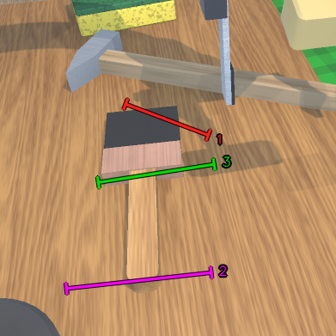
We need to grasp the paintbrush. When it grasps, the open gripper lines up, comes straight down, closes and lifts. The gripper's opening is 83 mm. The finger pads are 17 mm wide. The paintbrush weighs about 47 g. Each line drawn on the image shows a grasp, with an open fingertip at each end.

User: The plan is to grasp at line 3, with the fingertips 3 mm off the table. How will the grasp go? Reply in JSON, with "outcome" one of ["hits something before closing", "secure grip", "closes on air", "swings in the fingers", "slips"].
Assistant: {"outcome": "secure grip"}
